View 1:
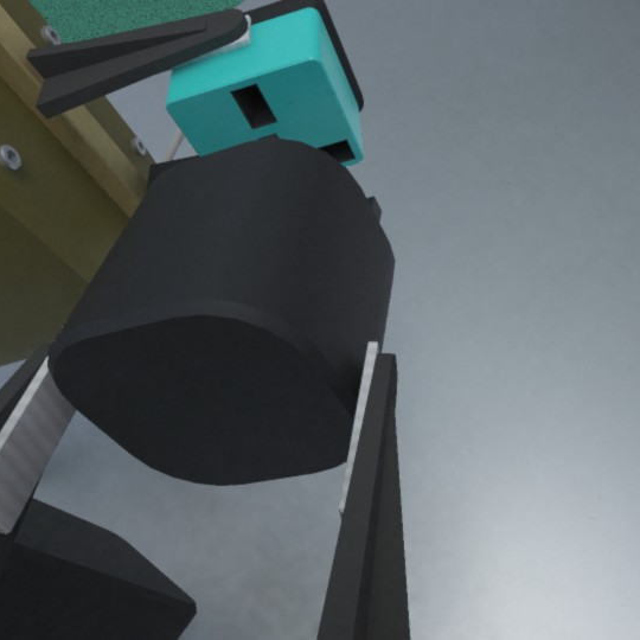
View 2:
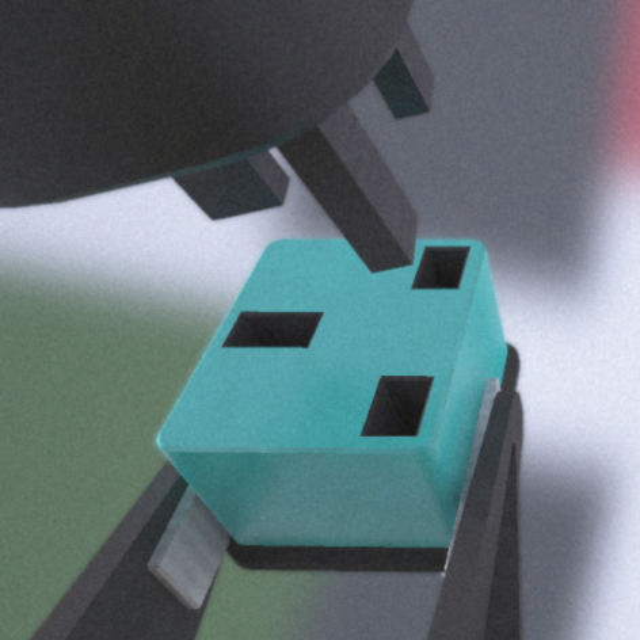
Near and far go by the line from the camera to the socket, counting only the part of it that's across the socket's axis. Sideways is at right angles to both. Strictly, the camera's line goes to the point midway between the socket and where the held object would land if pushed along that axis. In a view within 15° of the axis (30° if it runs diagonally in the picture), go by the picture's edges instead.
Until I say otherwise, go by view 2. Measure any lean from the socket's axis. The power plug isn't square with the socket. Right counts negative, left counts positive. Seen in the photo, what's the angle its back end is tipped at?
13°
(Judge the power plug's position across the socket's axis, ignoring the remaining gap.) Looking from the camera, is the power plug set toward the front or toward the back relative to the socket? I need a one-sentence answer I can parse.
It is set toward the back.
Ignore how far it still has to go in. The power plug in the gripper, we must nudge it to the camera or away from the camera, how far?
To the camera, 3.6 mm.
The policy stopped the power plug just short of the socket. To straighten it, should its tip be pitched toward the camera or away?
Its tip should be pitched toward the camera.
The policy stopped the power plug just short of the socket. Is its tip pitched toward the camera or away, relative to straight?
Its tip is pitched away from the camera.
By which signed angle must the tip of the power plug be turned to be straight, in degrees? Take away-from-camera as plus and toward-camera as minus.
-3°
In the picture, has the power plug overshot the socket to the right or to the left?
It has overshot to the right.
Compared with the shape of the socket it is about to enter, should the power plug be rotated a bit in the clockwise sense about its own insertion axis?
Yes
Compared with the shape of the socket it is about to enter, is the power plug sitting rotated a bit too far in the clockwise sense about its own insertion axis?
No
